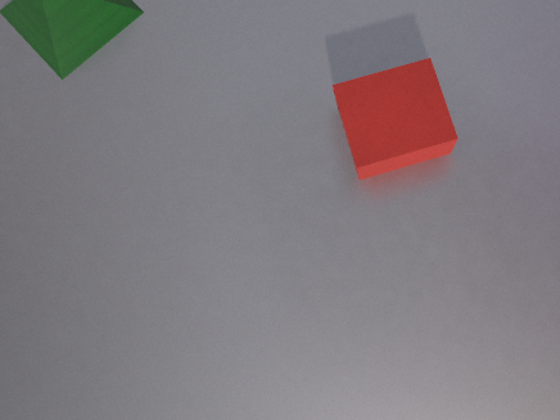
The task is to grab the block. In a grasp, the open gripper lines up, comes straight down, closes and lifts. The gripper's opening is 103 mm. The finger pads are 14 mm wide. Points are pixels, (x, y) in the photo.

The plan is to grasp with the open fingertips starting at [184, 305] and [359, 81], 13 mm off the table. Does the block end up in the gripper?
No.
